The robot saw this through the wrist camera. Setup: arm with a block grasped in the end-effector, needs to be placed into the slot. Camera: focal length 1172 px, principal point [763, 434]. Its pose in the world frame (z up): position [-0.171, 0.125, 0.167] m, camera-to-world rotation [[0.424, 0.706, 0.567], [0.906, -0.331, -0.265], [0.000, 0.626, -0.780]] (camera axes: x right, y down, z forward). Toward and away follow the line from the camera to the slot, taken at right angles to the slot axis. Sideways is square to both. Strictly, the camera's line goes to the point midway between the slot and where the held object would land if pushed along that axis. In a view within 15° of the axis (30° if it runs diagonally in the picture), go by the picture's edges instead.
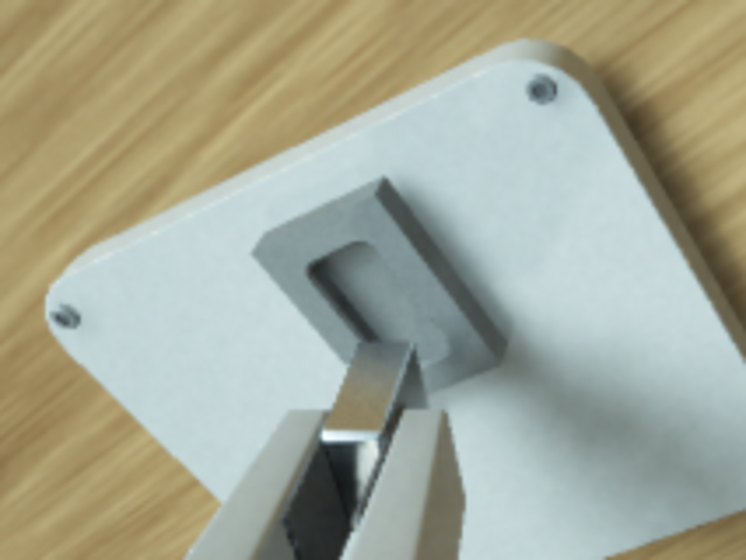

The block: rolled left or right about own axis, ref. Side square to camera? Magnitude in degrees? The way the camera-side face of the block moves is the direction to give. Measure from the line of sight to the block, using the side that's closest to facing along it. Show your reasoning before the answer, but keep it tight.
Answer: Across its leading end, its midline runs from [376, 389] to [423, 388]
Square to the camera, that would run from [376, 381] to [422, 396]
So it's rolled about 26° left
=> Left, 26°
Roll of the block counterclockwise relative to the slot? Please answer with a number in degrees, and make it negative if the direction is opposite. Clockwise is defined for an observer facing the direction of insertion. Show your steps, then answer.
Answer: Across its leading end, its midline runs from [376, 389] to [423, 388]
Matched to the slot, that would run from [380, 396] to [418, 380]
So it's rolled about 25° clockwise
=> -25
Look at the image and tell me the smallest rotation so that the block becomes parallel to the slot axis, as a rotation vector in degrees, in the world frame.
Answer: [0, -2, 0]
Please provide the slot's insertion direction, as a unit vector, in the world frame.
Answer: [0.00, 0.00, -1.00]
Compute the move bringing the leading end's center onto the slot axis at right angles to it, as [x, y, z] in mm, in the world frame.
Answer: [-8.6, -0.2, 0.0]
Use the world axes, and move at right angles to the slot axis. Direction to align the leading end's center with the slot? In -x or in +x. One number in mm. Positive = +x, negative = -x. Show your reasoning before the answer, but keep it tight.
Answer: Move right ≈ -7.1 mm, along [0.81, 0.58, 0.00]
Move away from the camera ≈ -4.9 mm, along [0.58, -0.81, 0.00]
x: -7.1 × 0.81 + -4.9 × 0.58 = -8.6 mm
=> -8.6
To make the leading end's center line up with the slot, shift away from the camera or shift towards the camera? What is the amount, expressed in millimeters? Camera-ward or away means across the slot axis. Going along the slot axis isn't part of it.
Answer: Towards, 4.9 mm
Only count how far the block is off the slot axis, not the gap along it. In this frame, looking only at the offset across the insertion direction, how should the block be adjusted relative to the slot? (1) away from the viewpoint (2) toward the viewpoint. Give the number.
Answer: 2
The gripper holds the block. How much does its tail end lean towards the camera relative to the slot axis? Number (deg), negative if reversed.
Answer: -2
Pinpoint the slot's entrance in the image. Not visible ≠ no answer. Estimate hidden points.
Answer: [380, 311]
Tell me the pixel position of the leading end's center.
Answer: [399, 388]
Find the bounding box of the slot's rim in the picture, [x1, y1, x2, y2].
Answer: [304, 240, 451, 376]
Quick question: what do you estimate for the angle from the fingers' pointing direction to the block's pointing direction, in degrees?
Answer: 2°
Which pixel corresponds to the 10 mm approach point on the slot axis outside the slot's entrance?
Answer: [362, 348]
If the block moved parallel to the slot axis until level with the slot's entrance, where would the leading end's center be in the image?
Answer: [414, 352]
